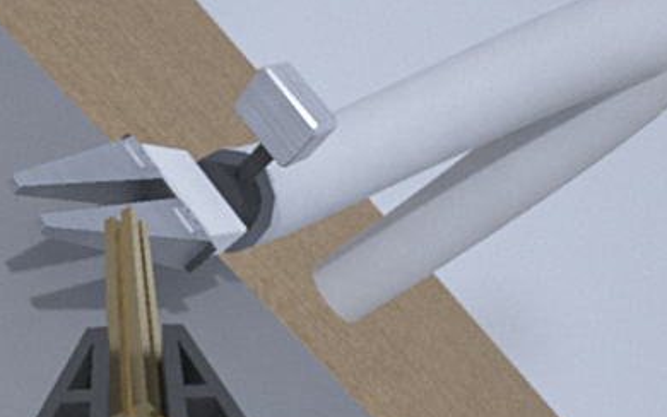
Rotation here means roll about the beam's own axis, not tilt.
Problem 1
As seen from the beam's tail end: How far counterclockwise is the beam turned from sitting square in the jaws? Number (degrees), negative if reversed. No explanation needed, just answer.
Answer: 31.5
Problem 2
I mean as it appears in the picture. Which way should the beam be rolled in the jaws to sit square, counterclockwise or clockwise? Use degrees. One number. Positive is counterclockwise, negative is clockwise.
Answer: -31.5
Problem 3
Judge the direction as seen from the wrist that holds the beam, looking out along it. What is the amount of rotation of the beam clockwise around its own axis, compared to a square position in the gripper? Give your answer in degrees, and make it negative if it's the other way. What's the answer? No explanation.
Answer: -31.5
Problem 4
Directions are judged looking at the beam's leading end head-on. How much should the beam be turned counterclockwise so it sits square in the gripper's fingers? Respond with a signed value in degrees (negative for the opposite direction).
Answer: 31.5
